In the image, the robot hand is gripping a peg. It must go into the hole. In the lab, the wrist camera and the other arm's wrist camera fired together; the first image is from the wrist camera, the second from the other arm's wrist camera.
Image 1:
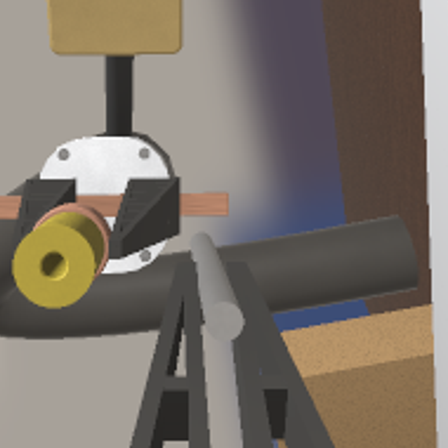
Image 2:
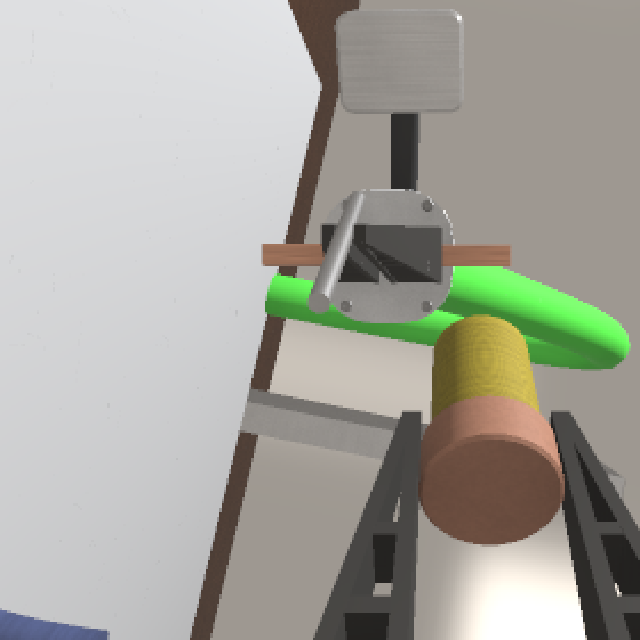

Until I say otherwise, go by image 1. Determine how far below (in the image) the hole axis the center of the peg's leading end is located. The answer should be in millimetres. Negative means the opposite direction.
-7
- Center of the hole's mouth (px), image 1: (54, 266)
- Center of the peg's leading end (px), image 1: (201, 243)
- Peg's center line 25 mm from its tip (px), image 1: (207, 265)
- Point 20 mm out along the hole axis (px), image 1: (38, 284)
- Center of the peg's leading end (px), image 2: (318, 303)
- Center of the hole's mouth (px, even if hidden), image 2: (480, 356)
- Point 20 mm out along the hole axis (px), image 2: (476, 306)
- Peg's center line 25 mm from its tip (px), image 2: (337, 252)
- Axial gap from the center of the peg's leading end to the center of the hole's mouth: 10 mm
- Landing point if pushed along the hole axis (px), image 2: (309, 329)
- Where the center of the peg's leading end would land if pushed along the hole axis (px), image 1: (198, 236)

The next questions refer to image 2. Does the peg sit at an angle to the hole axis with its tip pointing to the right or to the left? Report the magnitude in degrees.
0°
